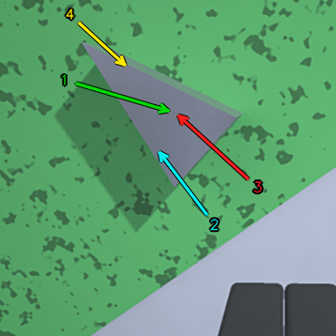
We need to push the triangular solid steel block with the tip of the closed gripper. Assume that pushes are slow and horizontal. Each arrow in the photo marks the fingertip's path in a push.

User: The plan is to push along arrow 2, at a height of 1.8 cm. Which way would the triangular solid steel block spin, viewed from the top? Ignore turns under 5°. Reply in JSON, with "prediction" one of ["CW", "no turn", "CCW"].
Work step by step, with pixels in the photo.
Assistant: The push goes from (206, 214) to (159, 152).
In the photo, it goes mostly up.
The center of mass is at (174, 115).
The push's line passes left of the center of mass.
Pushing up, left of the center of mass, turns it clockwise.
Answer: {"prediction": "CW"}
